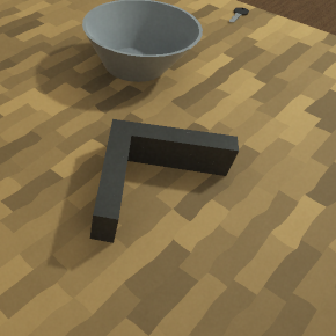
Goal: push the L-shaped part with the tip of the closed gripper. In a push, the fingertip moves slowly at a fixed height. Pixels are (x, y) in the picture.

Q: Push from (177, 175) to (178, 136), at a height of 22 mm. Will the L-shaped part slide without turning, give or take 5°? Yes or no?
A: No
